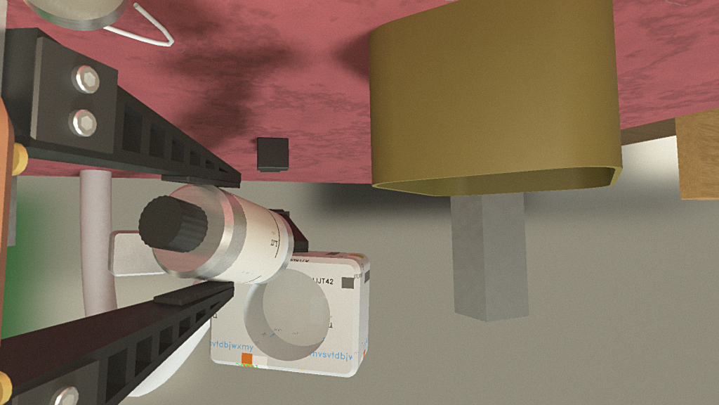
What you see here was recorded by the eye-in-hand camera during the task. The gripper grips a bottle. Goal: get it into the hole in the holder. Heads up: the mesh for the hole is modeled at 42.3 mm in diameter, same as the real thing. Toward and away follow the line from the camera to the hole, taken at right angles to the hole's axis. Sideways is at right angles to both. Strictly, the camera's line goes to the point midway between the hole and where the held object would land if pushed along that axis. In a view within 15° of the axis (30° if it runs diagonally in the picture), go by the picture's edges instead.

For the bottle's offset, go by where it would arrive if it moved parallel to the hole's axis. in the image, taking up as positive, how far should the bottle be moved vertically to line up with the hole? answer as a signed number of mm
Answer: -32.3 mm
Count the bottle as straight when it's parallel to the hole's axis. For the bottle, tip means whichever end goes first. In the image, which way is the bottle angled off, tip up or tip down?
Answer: Tip down
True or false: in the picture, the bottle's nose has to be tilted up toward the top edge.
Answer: True
